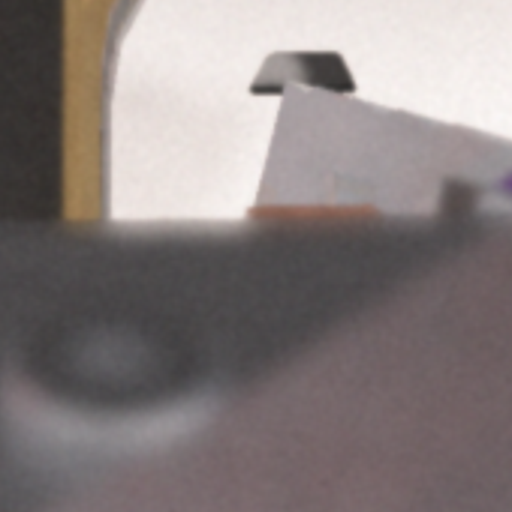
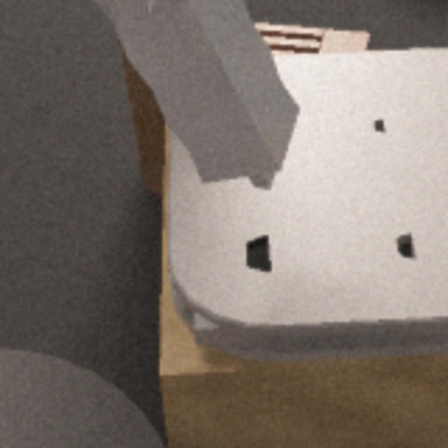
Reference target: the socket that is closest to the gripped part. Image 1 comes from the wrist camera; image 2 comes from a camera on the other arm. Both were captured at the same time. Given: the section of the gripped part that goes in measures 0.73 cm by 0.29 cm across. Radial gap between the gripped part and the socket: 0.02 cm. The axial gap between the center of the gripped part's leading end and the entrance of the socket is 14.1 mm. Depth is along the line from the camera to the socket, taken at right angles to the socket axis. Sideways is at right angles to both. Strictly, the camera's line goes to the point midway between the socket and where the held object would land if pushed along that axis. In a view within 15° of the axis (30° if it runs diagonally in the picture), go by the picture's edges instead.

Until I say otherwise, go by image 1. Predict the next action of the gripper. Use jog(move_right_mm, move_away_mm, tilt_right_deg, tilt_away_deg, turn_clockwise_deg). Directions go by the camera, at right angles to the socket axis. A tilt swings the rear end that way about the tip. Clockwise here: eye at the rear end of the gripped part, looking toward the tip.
jog(0.5, -1.4, -8, 20, -17)
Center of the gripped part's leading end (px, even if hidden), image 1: [341, 188]
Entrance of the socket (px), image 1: [303, 73]
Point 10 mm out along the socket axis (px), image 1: [329, 136]
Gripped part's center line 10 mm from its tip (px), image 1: [375, 205]
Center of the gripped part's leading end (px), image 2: [267, 172]
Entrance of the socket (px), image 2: [258, 253]
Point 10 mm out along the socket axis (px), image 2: [256, 198]
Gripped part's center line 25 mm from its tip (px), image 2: [183, 20]
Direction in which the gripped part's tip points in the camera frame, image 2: [0.41, 0.71, 0.57]
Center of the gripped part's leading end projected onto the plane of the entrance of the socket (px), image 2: [269, 253]
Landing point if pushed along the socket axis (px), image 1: [303, 93]
